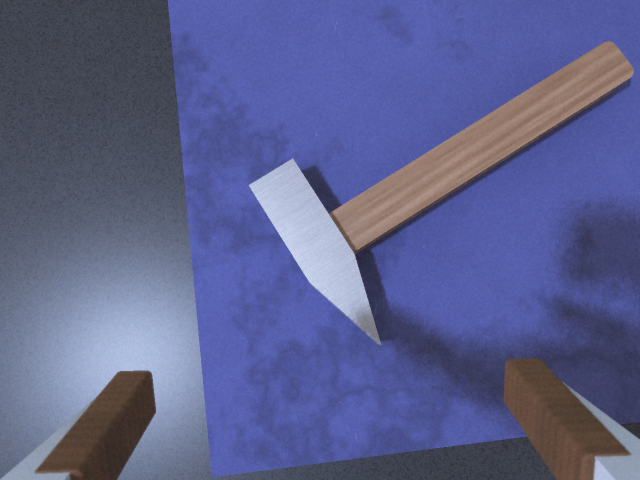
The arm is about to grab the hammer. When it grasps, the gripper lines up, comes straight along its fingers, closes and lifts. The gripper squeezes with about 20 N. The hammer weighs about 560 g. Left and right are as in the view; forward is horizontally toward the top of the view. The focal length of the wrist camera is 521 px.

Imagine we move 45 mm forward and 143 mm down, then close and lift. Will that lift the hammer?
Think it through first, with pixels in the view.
Open fingertips: [248, 262] and [405, 256]
Their height above the table: 27 mm
Way in: clear.
The fingers overlap it by 2 mm from their tips.
They meet a corner or a slope.
That's too steep for friction to hold.
Answer: No.

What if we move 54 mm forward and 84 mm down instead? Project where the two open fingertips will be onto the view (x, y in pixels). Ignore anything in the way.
[227, 225] and [427, 218]

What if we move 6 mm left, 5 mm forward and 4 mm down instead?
[137, 367] and [474, 356]

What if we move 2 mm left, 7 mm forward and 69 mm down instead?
[210, 344] and [433, 336]
